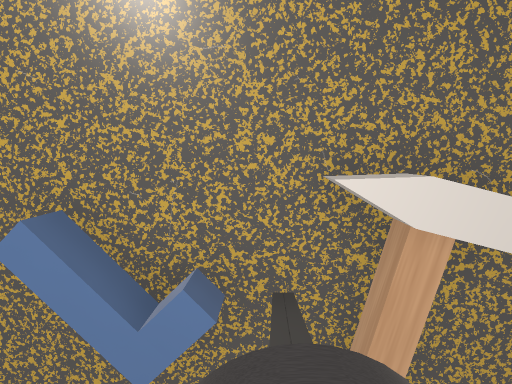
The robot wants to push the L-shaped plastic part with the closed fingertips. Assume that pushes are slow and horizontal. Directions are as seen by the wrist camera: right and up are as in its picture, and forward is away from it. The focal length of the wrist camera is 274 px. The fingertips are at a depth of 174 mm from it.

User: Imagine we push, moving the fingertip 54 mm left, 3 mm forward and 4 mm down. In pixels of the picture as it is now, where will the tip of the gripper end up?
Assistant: (199, 301)

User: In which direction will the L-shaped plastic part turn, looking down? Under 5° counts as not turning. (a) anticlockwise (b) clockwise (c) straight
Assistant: c
